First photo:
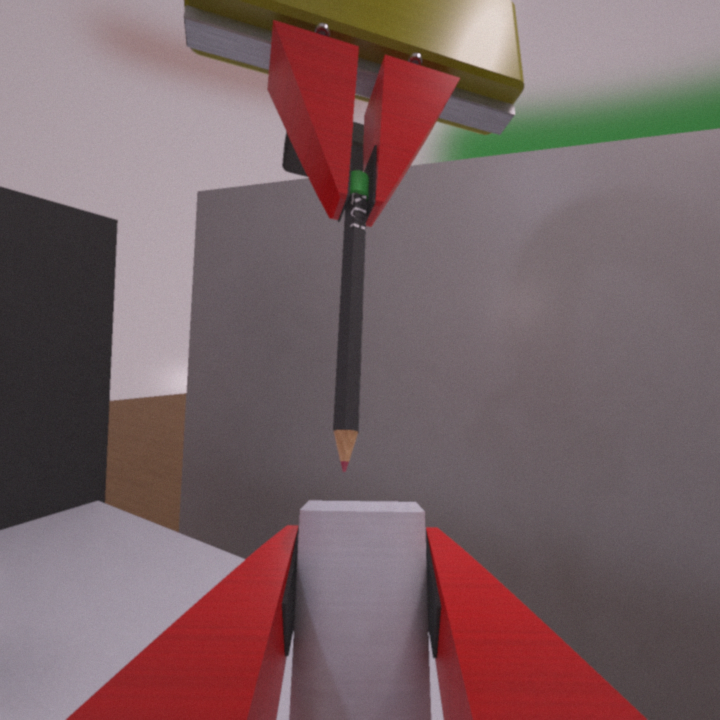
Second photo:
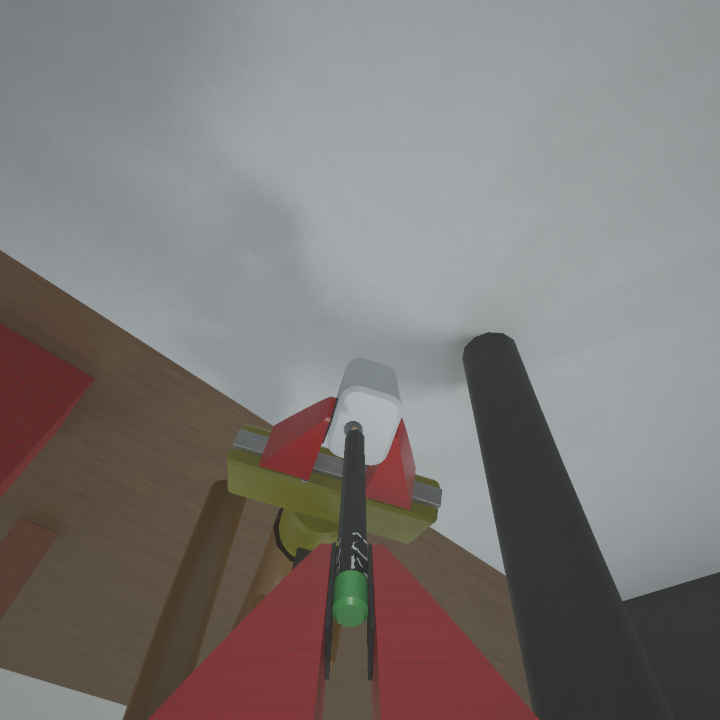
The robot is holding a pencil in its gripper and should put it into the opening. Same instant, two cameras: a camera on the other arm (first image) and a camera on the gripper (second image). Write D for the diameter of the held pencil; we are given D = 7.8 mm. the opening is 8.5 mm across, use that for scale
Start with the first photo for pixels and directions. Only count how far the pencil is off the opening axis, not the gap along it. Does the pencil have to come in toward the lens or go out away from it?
in
